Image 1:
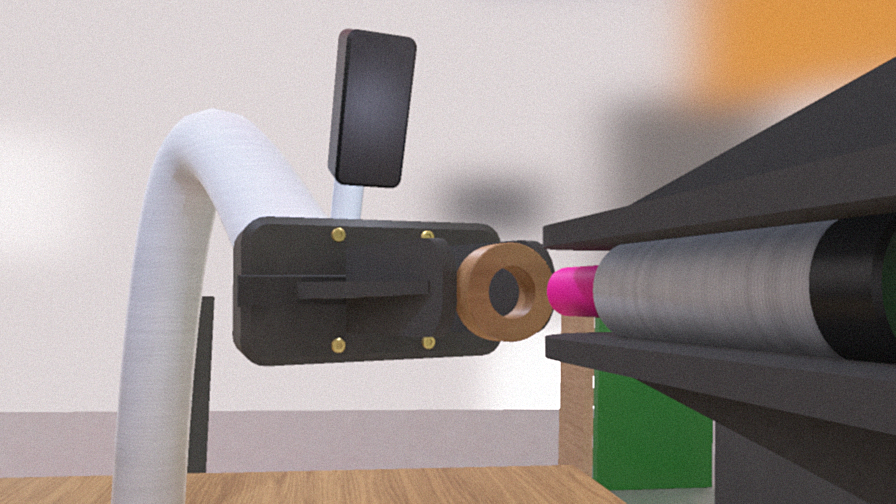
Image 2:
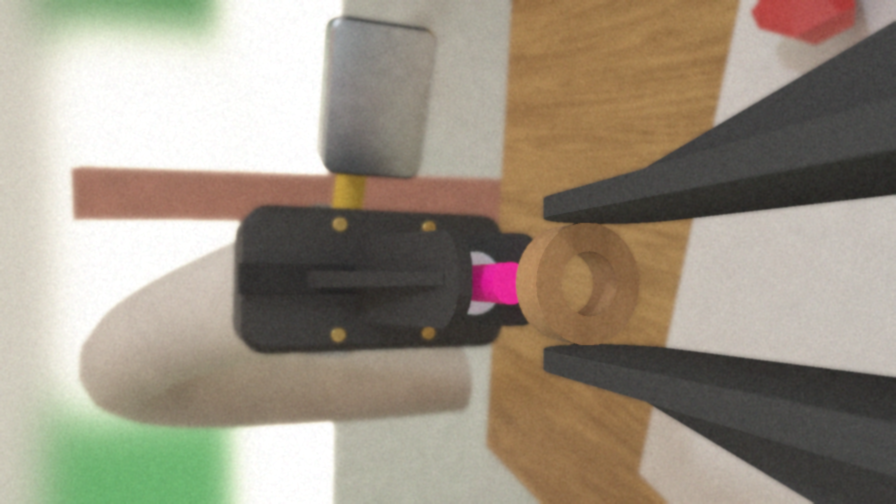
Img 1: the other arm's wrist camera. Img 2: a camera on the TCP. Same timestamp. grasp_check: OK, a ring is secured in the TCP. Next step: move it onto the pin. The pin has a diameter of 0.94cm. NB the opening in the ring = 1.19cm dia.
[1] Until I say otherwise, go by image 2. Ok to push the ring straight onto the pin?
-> Yes. It's lined up and straight, so slide it straight on.
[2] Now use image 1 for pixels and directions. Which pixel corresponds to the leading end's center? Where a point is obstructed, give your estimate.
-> (512, 292)
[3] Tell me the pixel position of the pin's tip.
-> (568, 291)
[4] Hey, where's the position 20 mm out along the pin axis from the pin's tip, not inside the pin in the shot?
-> (518, 292)
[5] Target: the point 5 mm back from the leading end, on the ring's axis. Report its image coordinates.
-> (502, 292)
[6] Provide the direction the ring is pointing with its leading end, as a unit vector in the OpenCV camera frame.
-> [0.38, -0.06, -0.92]
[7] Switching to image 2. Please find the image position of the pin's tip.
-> (511, 283)
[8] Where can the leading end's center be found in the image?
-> (566, 283)
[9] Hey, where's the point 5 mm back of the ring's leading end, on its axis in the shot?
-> (581, 283)
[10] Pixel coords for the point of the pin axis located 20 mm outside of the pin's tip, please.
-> (558, 283)
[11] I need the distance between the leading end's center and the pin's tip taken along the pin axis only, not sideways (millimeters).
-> 23
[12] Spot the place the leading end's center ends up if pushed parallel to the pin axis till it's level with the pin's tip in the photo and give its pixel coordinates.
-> (511, 283)
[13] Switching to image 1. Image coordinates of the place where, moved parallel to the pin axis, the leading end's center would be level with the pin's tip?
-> (568, 291)
